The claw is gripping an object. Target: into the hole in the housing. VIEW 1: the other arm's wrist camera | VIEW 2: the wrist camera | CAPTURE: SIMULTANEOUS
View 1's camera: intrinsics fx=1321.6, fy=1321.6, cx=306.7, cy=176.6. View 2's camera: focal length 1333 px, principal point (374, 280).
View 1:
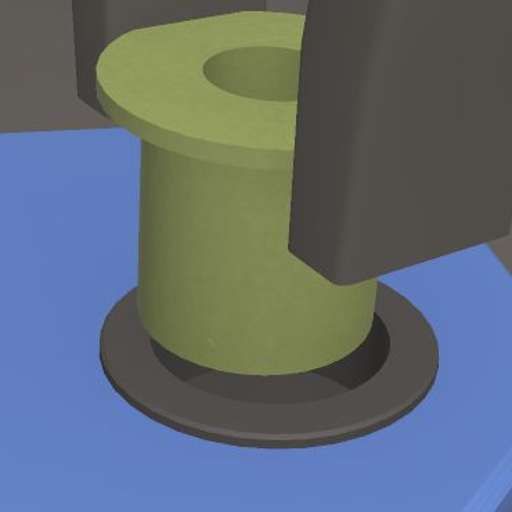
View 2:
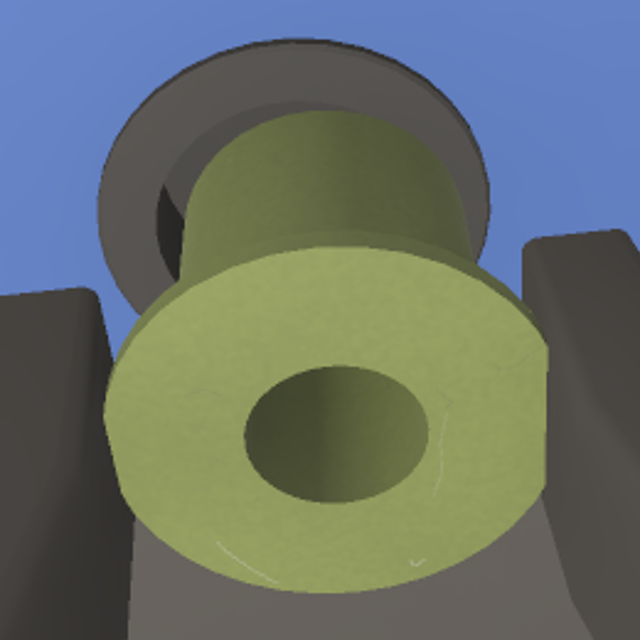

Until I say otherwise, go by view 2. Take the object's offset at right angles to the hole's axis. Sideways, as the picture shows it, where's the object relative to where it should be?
Too far right
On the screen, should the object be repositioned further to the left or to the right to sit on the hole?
It should be repositioned further to the left.
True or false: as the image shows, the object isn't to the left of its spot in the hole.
True
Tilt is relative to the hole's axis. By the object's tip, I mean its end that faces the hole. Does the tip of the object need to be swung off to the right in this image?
No.
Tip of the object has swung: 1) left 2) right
2
